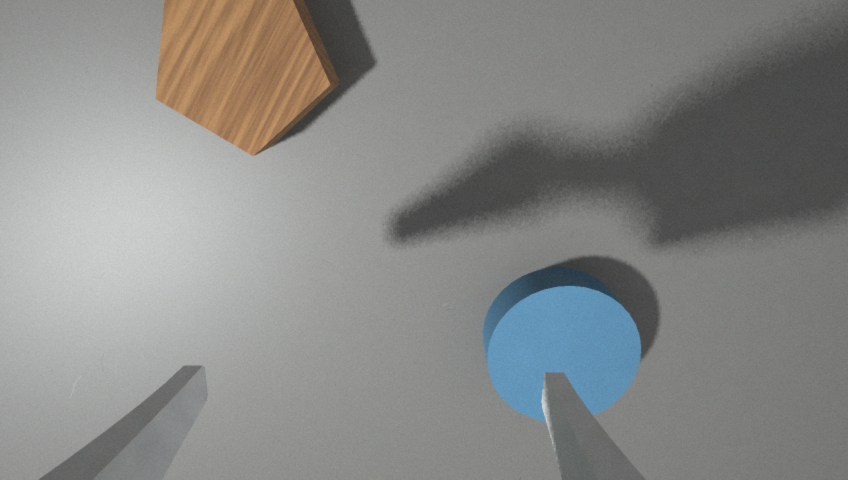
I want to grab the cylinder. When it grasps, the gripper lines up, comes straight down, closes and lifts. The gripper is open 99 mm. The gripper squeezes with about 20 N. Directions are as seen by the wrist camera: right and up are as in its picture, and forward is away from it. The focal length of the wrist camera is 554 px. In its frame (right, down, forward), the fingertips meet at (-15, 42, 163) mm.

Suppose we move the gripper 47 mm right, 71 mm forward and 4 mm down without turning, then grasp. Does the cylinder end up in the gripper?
No.

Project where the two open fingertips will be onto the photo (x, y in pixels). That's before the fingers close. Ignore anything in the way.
(382, 349) and (617, 353)

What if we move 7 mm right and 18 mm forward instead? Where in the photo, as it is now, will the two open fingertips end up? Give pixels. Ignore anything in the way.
(247, 367) and (551, 373)

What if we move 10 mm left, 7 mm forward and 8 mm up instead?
(182, 350) and (506, 356)
